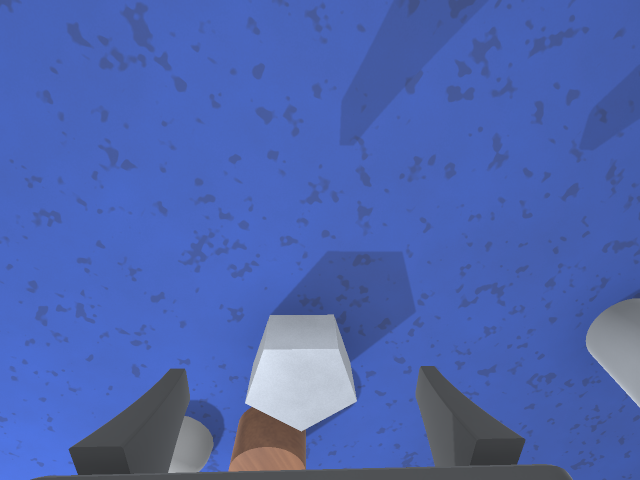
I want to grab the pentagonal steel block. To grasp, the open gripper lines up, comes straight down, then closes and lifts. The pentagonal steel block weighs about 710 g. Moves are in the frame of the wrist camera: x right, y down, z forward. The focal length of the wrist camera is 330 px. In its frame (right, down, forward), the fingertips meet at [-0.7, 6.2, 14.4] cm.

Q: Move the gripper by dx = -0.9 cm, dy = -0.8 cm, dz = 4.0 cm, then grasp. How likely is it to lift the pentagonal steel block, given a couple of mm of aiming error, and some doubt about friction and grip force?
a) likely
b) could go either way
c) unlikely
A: b

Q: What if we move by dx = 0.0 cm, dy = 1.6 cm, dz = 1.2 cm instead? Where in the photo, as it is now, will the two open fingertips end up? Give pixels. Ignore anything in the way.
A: [198, 405] and [409, 402]

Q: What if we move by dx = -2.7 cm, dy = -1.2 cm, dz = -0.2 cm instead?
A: [121, 357] and [356, 355]
